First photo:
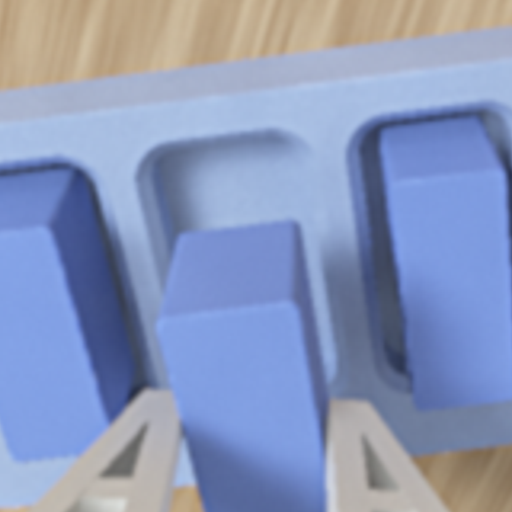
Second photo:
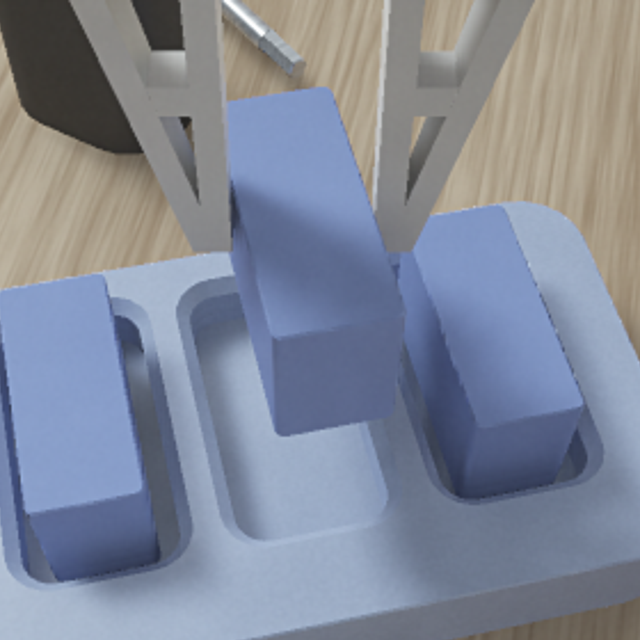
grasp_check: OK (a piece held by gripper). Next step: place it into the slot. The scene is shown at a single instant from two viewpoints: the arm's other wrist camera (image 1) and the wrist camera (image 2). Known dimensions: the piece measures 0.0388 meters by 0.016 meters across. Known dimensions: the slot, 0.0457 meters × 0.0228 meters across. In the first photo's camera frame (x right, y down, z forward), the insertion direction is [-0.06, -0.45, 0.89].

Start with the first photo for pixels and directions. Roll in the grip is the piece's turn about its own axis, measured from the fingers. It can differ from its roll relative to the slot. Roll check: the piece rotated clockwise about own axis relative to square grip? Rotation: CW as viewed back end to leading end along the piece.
no

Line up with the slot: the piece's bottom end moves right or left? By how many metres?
left, 0.0029 m

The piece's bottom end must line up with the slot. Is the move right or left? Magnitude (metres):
left, 0.0029 m

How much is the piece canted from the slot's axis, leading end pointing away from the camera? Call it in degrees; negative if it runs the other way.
0

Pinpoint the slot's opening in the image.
(248, 283)

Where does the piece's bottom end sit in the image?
(262, 349)

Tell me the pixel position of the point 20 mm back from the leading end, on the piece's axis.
(255, 445)

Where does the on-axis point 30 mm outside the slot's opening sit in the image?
(235, 404)

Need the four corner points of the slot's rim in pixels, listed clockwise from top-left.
(142, 157), (300, 137), (340, 393), (202, 410)

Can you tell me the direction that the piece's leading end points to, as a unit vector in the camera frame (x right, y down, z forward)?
[-0.06, -0.45, 0.89]

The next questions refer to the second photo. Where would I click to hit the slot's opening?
(284, 395)

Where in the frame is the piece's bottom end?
(303, 312)

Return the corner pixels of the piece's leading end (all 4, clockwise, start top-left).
(219, 218), (327, 200), (396, 417), (276, 439)

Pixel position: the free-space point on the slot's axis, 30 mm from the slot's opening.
(280, 260)

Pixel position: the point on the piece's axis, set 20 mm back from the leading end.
(303, 206)

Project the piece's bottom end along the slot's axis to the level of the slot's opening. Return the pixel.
(303, 391)

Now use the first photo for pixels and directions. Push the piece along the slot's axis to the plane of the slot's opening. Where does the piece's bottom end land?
(267, 280)
